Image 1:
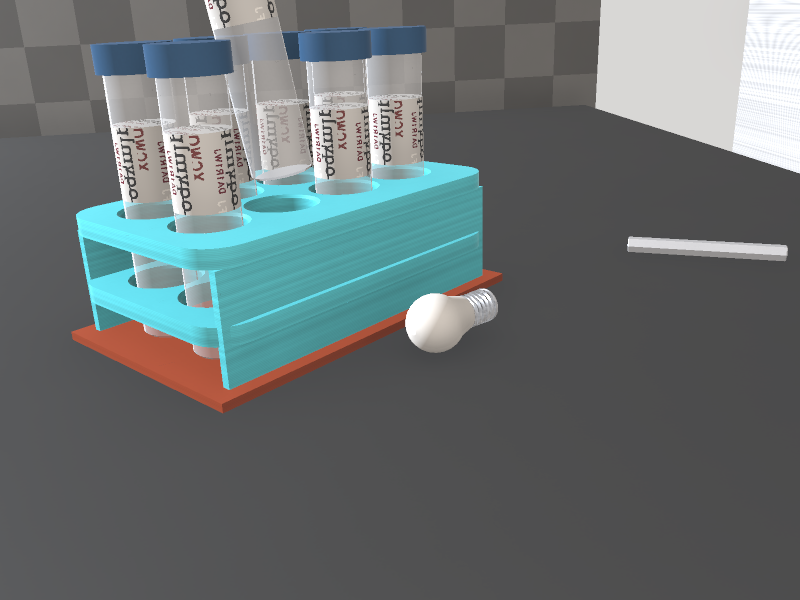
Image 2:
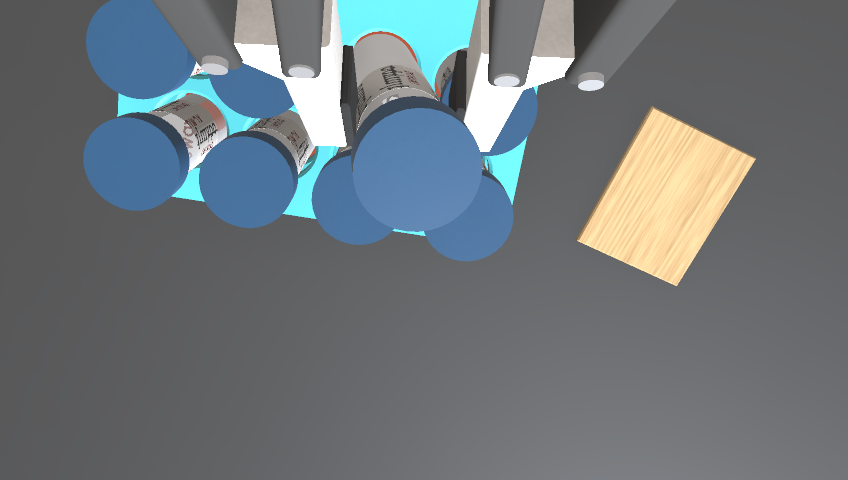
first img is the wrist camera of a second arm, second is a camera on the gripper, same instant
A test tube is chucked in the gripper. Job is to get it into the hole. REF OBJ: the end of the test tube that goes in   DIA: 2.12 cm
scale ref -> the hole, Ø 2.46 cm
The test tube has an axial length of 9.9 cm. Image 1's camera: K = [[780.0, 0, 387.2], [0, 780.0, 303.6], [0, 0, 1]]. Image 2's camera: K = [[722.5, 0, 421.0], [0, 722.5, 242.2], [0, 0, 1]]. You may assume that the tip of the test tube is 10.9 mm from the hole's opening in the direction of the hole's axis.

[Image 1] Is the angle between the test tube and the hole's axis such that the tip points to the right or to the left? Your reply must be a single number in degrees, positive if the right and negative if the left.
8.9
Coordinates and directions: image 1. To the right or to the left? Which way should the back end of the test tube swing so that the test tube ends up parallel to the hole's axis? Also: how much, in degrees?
right, 8.9°
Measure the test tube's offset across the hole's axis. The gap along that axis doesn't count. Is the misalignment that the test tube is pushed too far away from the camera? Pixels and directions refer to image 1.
No
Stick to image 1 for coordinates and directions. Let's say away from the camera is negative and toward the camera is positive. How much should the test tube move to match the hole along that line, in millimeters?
-1 mm
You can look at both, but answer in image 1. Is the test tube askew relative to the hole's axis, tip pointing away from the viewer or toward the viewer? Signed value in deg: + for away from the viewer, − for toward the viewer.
0.3
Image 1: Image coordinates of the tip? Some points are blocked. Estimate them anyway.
(282, 172)
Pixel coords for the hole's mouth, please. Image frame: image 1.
(281, 203)
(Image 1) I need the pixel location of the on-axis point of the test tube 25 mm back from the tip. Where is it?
(264, 98)
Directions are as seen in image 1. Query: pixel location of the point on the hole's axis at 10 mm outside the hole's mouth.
(279, 174)
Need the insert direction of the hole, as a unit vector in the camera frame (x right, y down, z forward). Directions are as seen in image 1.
[0.04, 0.93, 0.36]
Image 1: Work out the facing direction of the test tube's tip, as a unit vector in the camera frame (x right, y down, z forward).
[0.19, 0.91, 0.37]
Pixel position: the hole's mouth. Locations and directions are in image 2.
(381, 69)
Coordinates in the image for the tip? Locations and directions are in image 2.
(380, 67)
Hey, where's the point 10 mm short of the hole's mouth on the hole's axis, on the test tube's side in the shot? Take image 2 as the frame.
(380, 72)
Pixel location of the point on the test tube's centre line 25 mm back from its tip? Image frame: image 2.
(386, 85)
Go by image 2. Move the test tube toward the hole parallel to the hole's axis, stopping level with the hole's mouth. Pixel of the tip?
(381, 64)
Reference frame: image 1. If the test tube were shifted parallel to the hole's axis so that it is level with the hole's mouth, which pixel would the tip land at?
(285, 203)
